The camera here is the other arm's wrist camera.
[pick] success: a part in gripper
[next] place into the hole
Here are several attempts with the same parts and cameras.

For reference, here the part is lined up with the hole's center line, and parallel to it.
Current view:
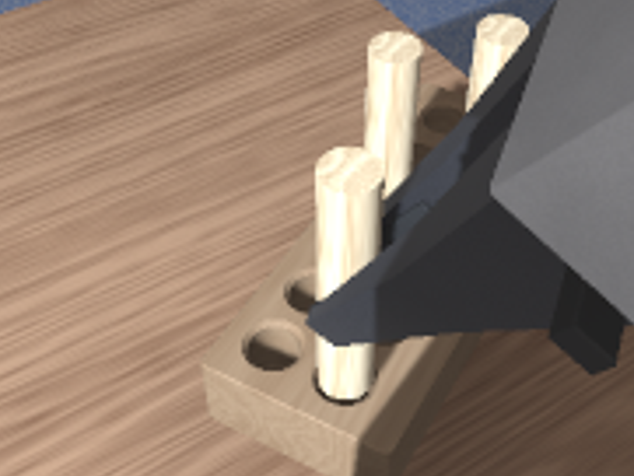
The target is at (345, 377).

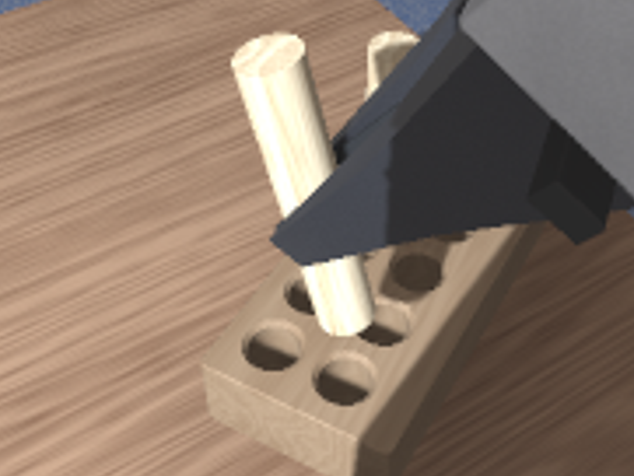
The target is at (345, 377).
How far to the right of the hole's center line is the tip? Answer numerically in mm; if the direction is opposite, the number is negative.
0.0

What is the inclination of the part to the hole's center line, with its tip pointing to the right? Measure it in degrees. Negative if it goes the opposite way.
13

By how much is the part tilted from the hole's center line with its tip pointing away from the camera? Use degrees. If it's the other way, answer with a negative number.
-4

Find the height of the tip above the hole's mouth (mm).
31.3 mm

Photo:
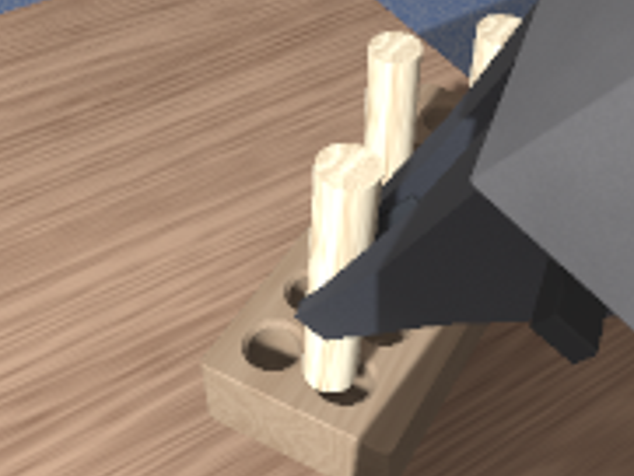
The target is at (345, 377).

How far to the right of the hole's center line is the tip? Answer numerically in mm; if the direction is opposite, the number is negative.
-4.6

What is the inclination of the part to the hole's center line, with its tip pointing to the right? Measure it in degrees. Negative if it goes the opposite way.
-3

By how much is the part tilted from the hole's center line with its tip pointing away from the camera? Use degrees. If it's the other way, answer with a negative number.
1

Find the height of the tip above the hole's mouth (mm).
0.6 mm

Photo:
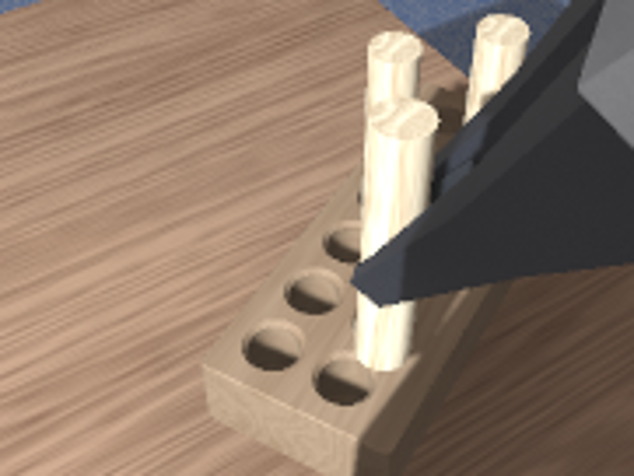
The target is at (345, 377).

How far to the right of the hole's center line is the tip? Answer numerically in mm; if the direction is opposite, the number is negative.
10.7

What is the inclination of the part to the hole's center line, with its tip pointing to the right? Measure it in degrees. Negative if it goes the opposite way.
-1

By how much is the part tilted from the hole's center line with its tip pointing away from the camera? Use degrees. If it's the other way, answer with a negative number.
-3

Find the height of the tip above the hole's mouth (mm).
10.8 mm
